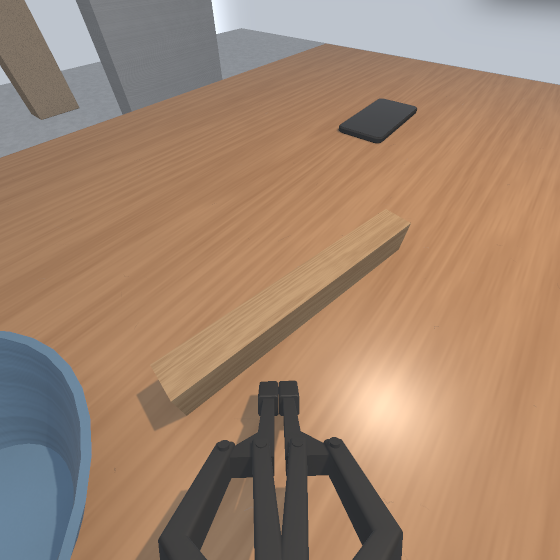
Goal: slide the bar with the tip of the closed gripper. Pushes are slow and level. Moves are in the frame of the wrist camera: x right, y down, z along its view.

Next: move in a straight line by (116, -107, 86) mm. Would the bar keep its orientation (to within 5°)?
Yes.

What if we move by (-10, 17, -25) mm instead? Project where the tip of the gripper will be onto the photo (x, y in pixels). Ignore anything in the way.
(258, 444)

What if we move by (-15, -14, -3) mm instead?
(253, 367)

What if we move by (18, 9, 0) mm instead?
(309, 405)

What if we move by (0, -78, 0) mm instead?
(277, 257)

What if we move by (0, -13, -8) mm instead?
(278, 372)

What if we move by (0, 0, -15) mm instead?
(278, 401)
